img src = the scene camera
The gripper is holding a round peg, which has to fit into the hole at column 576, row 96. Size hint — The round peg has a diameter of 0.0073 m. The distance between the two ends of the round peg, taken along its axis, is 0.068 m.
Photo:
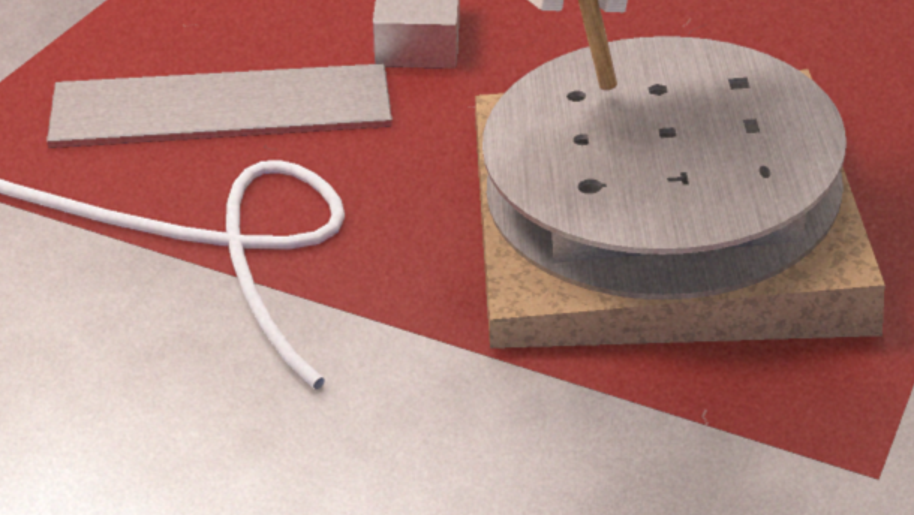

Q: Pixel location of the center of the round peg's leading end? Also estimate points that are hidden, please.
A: (608, 84)
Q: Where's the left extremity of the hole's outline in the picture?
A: (566, 96)
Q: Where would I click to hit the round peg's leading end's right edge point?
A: (617, 83)
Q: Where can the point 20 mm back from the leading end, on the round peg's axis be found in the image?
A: (598, 44)
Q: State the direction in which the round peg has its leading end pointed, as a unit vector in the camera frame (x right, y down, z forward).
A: [0.18, 0.74, 0.64]
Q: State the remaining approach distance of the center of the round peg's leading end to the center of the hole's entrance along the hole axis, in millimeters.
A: 7.0 mm
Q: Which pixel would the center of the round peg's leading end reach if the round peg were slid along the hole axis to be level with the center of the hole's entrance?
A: (608, 99)
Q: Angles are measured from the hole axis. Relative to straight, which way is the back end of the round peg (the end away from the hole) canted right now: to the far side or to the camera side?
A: Camera side
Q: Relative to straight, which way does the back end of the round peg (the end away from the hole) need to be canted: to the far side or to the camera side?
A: Far side
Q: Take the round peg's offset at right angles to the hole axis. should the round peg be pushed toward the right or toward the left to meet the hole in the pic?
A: toward the left
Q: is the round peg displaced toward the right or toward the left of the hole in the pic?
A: toward the right
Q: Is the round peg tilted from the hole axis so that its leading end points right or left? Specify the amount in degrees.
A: 9° right
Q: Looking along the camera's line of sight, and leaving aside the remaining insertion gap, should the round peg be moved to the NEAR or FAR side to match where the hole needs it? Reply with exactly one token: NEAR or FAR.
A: FAR
